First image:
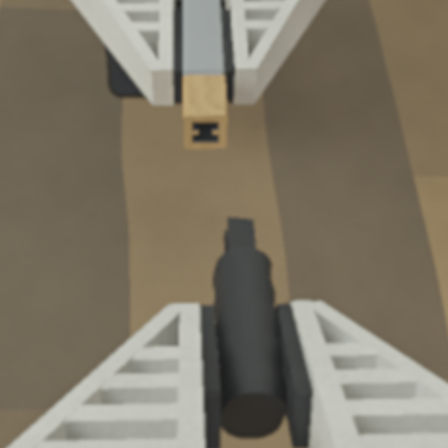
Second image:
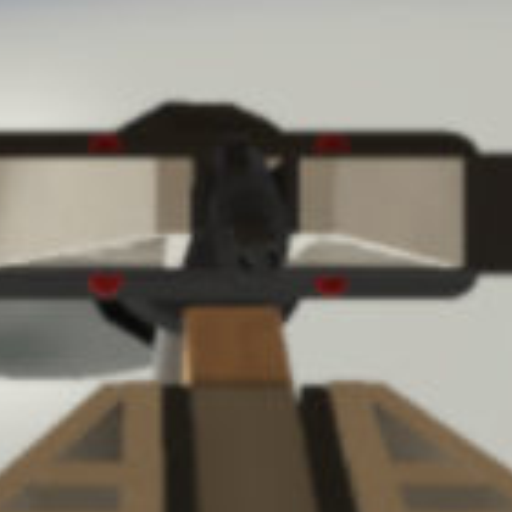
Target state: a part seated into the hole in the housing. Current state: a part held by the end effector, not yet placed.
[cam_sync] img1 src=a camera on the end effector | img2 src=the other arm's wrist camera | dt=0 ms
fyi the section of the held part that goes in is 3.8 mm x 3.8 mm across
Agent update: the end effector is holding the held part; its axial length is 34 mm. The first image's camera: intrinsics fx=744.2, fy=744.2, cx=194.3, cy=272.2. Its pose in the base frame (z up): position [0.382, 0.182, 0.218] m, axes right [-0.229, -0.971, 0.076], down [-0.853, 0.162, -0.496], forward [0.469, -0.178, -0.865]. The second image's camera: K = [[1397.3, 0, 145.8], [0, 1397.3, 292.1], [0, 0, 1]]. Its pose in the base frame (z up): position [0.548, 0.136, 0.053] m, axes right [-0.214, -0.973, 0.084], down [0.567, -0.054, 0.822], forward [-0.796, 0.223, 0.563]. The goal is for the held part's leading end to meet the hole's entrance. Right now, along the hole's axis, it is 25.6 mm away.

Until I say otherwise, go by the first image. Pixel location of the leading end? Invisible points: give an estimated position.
[238, 227]
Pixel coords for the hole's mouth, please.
[205, 132]
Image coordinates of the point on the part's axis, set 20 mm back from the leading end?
[246, 328]
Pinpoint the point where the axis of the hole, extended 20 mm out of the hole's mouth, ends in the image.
[208, 218]
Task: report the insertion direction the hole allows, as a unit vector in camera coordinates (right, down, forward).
[-0.01, -0.79, 0.62]
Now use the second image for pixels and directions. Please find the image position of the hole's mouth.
[231, 350]
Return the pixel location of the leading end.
[259, 261]
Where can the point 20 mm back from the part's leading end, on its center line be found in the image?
[244, 209]
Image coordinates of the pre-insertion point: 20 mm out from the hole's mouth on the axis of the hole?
[219, 246]
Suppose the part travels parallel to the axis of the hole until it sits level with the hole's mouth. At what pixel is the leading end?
[282, 396]
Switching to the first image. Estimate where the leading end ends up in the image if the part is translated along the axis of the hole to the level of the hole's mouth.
[230, 113]
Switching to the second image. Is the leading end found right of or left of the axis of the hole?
right
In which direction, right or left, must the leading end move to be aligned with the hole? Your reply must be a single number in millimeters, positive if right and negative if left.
-3.5
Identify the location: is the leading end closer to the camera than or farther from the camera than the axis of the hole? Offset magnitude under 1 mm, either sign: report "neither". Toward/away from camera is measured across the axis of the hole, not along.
farther
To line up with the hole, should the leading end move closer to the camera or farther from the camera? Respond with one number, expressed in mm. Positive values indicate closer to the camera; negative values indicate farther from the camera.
4.7
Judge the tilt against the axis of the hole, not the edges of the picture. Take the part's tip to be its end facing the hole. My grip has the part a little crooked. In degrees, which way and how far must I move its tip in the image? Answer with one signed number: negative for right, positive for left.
2°
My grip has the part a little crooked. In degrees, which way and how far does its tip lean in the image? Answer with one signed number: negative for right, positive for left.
-2°
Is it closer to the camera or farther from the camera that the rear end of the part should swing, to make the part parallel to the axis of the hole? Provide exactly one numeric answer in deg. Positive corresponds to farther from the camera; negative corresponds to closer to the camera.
-8
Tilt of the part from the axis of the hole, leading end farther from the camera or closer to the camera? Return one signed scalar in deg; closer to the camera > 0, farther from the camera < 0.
8
